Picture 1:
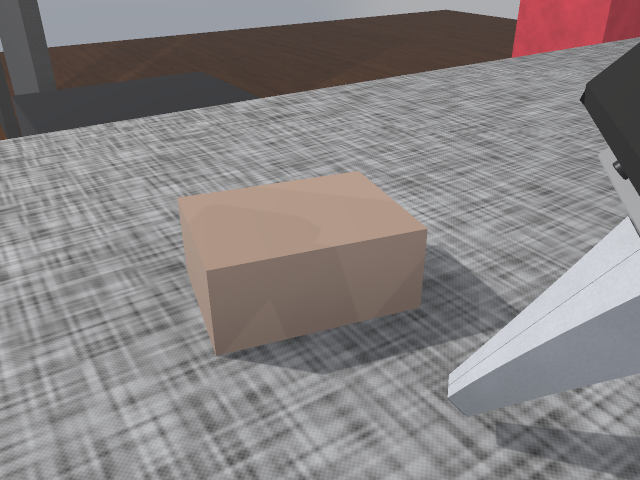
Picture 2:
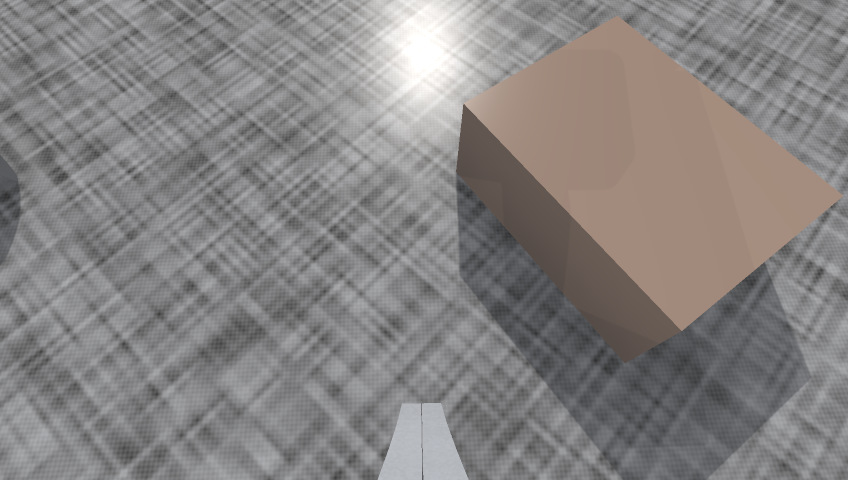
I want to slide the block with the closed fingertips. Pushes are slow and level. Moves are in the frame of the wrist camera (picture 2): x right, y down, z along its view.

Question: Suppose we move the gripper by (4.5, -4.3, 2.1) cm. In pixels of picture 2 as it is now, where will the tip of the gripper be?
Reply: (581, 235)

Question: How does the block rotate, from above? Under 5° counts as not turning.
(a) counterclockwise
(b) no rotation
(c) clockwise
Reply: b
